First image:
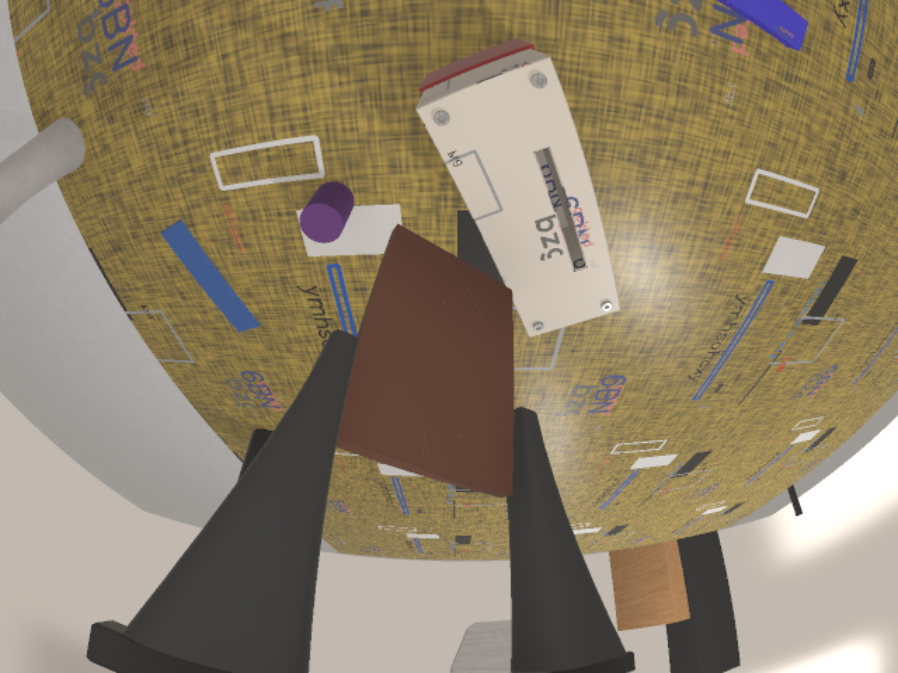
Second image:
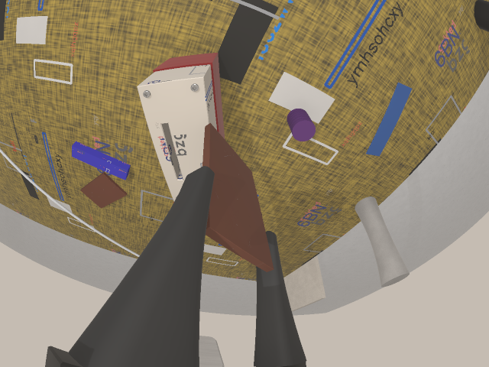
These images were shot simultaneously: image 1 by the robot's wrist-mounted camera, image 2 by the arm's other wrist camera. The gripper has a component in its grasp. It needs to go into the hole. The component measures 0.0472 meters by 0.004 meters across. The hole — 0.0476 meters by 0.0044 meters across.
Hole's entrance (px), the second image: (172, 154)
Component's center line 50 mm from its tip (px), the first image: (438, 385)
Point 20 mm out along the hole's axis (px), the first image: (579, 248)
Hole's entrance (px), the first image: (564, 214)
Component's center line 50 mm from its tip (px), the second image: (237, 209)
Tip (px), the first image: (455, 261)
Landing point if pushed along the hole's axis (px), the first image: (455, 258)
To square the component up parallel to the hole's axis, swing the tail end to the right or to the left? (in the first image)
Right
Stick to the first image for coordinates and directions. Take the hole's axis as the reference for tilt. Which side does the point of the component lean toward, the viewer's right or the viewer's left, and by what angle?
The viewer's right, 5.1°
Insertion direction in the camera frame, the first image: [0.02, -0.72, 0.69]
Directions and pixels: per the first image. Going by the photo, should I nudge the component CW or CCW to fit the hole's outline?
Nudge it 31.1° CW.
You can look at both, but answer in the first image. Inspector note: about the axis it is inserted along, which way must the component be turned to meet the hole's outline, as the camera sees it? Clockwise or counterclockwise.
clockwise
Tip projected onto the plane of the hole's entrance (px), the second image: (230, 149)
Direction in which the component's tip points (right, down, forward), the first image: [0.09, -0.77, 0.64]
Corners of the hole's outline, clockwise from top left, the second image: (161, 124), (167, 123), (182, 179), (177, 179)
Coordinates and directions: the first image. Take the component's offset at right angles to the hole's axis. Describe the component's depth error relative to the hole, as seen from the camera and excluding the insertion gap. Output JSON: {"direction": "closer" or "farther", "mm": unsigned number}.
{"direction": "farther", "mm": 9}
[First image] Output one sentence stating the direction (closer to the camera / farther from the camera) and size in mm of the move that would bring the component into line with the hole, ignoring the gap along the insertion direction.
Move it 9 mm closer to the camera.
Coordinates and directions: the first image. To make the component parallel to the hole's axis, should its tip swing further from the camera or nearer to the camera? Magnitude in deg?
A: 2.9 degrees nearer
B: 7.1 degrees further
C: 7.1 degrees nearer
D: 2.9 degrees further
D
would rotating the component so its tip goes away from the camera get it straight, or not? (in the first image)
yes
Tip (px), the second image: (230, 150)
